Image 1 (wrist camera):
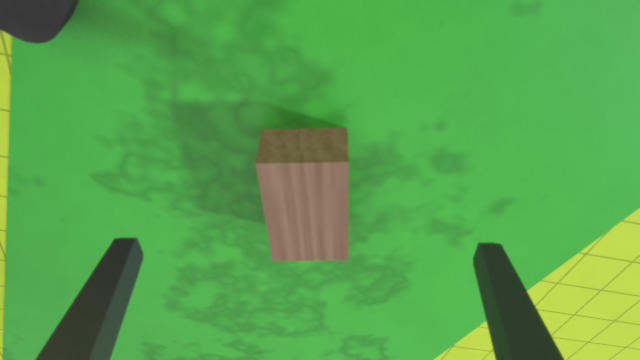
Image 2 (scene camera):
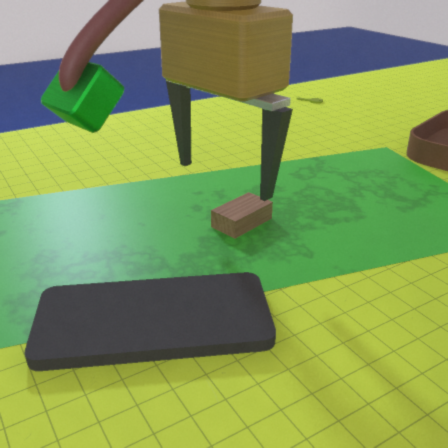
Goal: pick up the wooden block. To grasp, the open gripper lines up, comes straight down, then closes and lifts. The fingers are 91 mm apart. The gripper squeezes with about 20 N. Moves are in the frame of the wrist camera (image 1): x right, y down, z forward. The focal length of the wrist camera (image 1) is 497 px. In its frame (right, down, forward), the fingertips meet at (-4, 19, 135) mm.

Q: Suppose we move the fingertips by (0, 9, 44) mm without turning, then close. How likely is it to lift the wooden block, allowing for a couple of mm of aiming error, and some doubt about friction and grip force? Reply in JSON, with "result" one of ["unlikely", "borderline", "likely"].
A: {"result": "unlikely"}

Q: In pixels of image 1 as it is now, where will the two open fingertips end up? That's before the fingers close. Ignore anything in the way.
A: (184, 254) and (437, 257)

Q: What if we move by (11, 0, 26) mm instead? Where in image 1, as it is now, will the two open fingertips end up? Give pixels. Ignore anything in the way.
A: (203, 235) and (484, 239)

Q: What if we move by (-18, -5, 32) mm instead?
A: (121, 219) and (390, 223)
